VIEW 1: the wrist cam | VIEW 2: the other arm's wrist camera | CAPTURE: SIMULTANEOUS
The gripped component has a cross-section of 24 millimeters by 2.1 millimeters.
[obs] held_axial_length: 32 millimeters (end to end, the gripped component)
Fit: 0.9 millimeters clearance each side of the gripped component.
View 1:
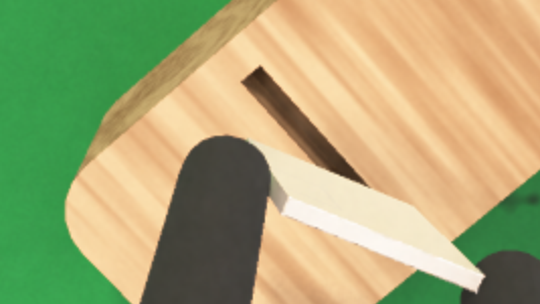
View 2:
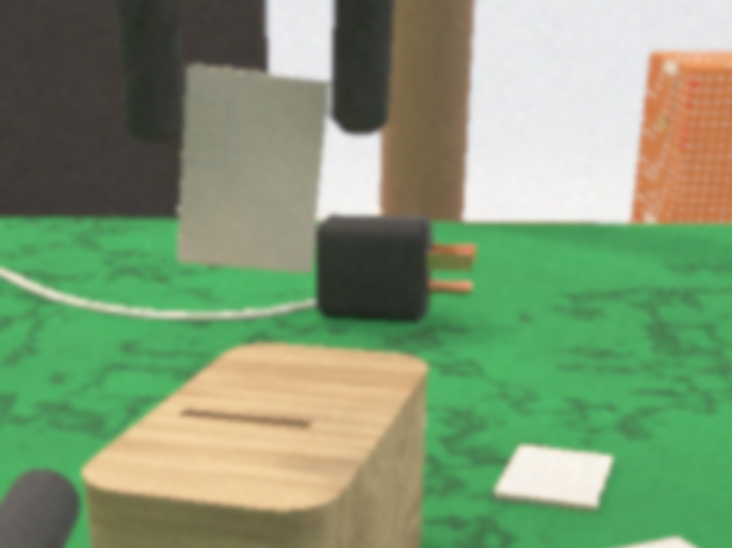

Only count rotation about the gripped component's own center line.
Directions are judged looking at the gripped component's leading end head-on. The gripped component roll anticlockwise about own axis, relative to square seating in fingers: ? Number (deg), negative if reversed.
2
